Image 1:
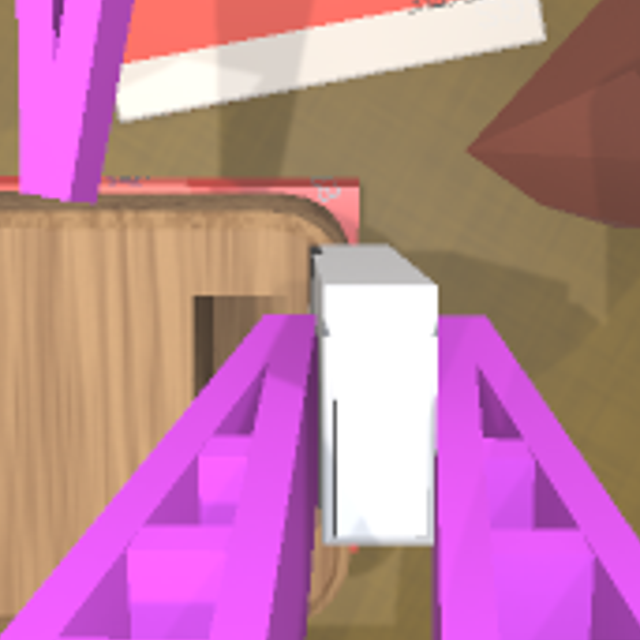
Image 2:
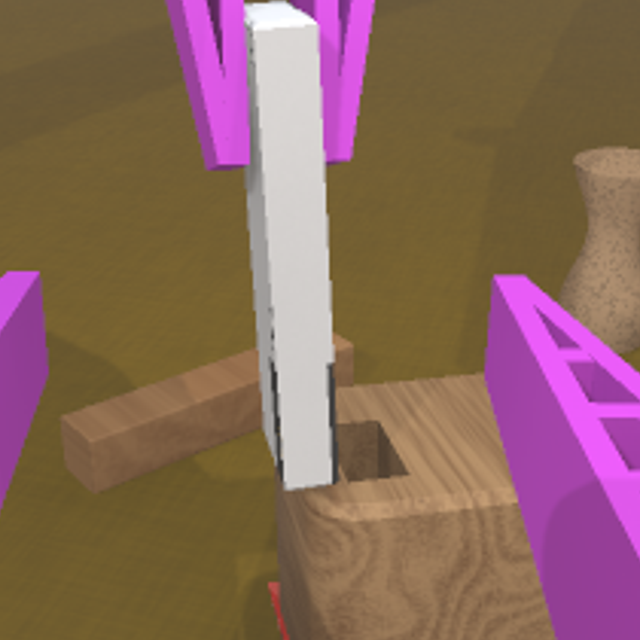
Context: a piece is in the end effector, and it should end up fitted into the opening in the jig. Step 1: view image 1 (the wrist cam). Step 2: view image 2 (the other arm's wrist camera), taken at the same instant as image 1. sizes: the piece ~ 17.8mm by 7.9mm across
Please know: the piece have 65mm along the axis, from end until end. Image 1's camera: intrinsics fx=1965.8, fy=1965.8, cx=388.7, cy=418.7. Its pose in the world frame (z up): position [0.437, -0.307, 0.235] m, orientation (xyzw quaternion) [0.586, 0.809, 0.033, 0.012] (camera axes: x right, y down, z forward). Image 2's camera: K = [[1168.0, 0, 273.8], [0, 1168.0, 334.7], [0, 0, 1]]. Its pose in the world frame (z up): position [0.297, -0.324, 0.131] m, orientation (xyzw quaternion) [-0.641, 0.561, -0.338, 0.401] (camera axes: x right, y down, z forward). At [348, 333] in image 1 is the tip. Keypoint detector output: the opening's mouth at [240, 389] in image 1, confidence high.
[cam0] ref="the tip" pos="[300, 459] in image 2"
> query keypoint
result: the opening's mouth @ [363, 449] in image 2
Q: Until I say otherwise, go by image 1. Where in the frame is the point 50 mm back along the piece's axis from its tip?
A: [371, 392]

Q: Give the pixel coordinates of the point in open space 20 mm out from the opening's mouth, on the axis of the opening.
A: [227, 422]

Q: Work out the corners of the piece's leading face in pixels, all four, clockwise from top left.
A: [316, 251], [380, 251], [380, 413], [316, 413]

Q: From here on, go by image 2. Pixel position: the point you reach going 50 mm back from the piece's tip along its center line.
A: [279, 126]

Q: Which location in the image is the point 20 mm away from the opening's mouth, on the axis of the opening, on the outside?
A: [363, 329]

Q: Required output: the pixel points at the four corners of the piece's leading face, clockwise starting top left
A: [269, 436], [310, 431], [333, 484], [288, 490]

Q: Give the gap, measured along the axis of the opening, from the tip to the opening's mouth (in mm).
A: 2.7 mm

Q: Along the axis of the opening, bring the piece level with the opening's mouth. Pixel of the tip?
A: [300, 476]

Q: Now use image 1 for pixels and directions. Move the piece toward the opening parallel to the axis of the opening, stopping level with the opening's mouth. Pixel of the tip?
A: [348, 329]

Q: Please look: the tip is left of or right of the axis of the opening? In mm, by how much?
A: right, 11.2 mm

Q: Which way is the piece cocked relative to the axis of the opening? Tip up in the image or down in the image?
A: down

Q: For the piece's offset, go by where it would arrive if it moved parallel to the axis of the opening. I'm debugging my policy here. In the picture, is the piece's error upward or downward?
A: Upward

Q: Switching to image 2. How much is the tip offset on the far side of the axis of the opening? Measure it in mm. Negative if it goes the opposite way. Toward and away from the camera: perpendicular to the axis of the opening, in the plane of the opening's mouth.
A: -8.4

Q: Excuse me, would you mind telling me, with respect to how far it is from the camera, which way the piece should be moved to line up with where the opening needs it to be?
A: Farther from the camera
